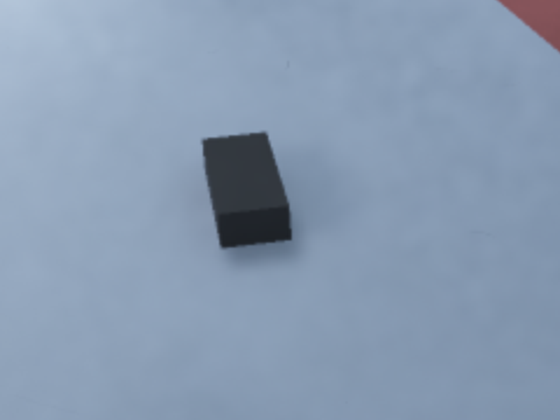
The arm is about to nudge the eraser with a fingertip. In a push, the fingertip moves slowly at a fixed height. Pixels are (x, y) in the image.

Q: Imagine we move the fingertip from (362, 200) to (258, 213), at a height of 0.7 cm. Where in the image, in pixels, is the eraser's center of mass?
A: (244, 187)

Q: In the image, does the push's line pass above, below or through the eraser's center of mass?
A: Below it

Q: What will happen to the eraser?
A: It slides, and turns clockwise by about 25° (seen from above).
